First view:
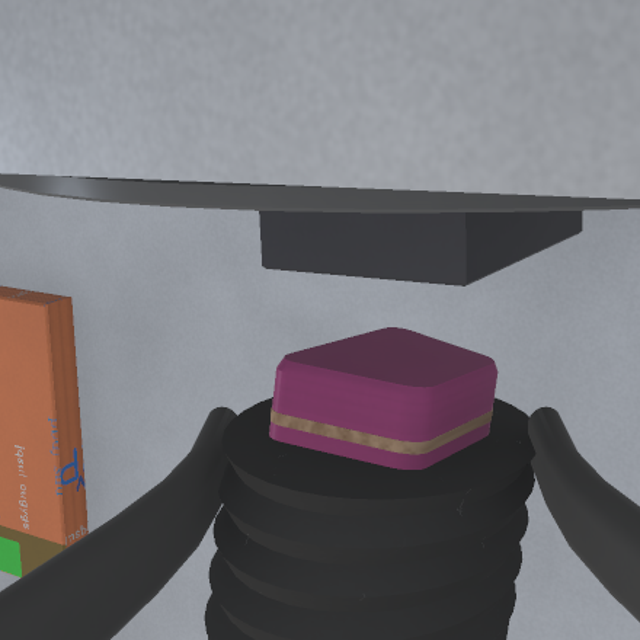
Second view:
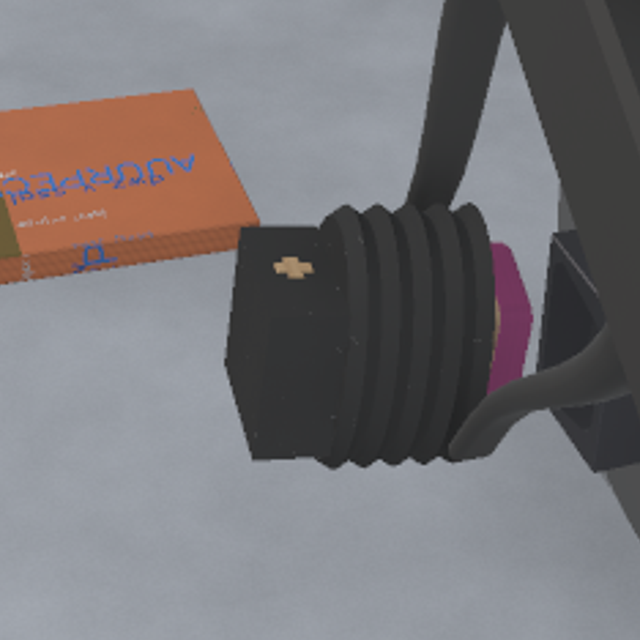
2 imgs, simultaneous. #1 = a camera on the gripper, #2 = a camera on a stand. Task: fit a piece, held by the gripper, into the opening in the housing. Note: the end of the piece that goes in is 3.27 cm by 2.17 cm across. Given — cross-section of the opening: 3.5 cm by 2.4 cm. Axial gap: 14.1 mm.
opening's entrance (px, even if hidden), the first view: [432, 250]
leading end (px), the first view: [400, 356]
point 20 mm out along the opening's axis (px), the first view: [435, 384]
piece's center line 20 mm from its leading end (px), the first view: [383, 489]
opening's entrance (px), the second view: [571, 353]
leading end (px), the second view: [509, 333]
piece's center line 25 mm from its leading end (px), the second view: [392, 337]
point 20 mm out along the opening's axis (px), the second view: [483, 371]
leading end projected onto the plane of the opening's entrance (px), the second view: [571, 320]
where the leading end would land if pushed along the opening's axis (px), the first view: [397, 258]

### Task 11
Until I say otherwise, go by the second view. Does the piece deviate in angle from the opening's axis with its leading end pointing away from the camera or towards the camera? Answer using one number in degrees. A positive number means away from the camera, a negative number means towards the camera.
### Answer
-2

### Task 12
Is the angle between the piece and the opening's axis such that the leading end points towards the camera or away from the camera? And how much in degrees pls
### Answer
2° towards

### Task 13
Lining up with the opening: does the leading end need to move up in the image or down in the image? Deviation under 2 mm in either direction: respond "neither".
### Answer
down

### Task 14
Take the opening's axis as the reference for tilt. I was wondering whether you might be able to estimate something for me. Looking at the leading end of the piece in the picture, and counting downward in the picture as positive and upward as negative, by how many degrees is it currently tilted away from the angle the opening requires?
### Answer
+9°

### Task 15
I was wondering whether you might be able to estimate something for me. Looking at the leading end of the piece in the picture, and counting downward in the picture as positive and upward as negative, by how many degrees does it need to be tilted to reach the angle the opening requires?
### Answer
-9°

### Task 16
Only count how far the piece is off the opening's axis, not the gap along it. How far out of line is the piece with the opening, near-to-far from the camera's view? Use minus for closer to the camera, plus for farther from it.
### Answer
-3.4 mm

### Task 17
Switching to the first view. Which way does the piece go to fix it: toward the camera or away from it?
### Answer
Away from the camera, 5.6 mm.

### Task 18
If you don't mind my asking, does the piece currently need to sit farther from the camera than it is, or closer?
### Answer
farther
